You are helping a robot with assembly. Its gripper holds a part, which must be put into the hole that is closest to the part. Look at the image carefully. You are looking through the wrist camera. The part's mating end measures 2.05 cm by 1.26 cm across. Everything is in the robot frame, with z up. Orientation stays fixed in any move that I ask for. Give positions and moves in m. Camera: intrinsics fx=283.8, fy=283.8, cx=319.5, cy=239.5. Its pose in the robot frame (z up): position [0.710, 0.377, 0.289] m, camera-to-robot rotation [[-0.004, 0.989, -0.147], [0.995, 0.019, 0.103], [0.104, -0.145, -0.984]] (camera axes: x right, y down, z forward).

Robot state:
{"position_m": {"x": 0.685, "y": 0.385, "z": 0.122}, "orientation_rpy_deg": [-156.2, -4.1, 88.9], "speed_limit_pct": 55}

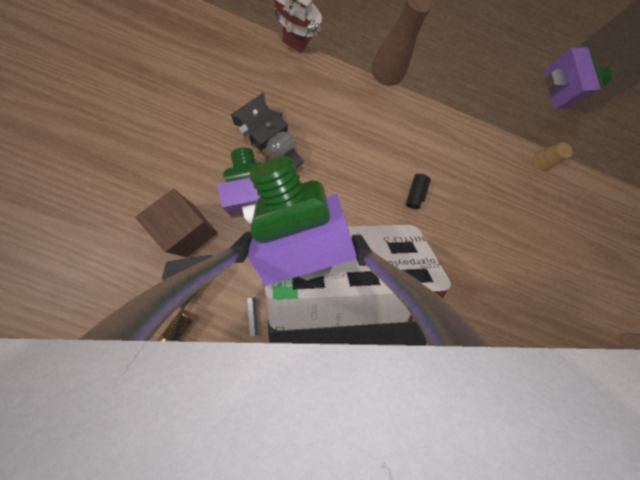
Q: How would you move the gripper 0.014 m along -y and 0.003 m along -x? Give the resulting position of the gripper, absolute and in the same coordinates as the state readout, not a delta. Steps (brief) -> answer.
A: Now at {"x": 0.685, "y": 0.385, "z": 0.122}
Move by {"x": -0.003, "y": -0.014, "z": 0.000}
x: 0.685 - 0.003 = 0.682
y: 0.385 - 0.014 = 0.371
z: 0.122 + 0.000 = 0.122
Answer: {"x": 0.682, "y": 0.371, "z": 0.122}
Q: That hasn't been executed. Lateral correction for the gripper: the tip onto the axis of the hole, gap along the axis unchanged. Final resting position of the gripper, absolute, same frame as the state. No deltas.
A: {"x": 0.685, "y": 0.379, "z": 0.121}
